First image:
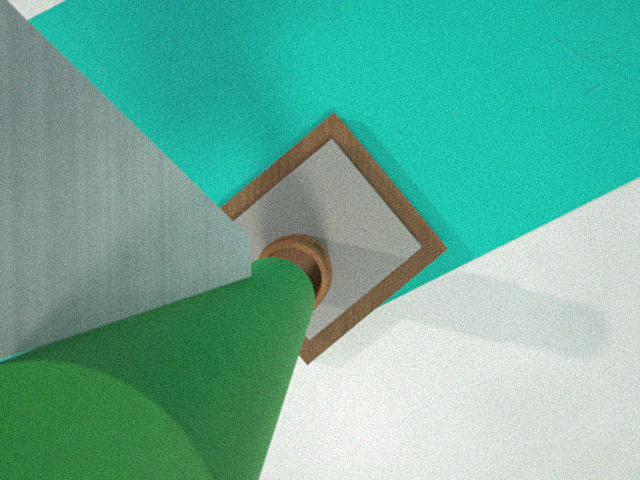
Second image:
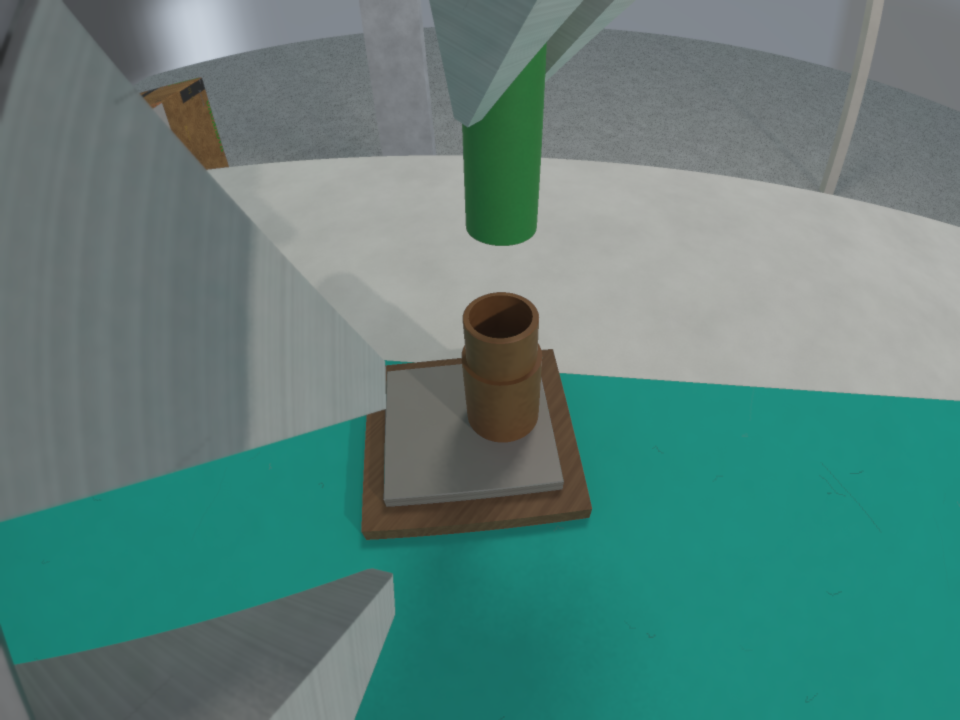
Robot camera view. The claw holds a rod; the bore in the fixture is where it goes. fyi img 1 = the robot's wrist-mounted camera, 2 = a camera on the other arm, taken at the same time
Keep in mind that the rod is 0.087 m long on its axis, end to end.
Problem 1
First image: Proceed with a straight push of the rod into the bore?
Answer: Not yet. Swing the rod's tail end 2 deg right, pivoting on its tip. Move the rod 1 mm right. Then guide it straight in.

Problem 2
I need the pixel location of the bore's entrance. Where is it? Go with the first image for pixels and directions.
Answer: x=289, y=280

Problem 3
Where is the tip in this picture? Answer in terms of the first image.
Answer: x=272, y=299

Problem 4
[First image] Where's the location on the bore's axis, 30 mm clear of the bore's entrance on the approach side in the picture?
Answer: x=281, y=293

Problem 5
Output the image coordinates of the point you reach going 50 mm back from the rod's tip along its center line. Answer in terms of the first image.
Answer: x=218, y=357

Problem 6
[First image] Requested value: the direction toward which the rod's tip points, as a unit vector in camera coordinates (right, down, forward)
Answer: [0.04, -0.02, 1.00]

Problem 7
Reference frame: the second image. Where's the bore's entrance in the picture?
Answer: x=500, y=315

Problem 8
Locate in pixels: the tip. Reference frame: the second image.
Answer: x=501, y=225

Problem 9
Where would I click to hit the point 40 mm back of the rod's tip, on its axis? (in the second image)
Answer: x=502, y=111

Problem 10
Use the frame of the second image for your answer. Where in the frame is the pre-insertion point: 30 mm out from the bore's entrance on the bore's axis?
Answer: x=498, y=250

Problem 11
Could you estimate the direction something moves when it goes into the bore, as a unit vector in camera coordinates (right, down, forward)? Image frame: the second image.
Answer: [0.05, 0.68, 0.73]

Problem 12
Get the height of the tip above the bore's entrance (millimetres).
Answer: 41 mm

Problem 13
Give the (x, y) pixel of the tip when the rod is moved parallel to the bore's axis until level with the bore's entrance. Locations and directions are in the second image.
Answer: x=503, y=317

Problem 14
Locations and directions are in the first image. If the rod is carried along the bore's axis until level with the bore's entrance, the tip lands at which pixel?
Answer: x=286, y=280

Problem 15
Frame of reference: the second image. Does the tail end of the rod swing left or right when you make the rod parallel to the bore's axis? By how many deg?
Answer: Left, 2 deg

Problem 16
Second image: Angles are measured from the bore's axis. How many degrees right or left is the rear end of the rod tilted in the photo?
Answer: 2° right.

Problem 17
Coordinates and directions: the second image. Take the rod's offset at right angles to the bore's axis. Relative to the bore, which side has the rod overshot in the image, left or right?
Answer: Right

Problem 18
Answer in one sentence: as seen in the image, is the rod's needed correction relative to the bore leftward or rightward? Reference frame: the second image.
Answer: Its needed correction is leftward.
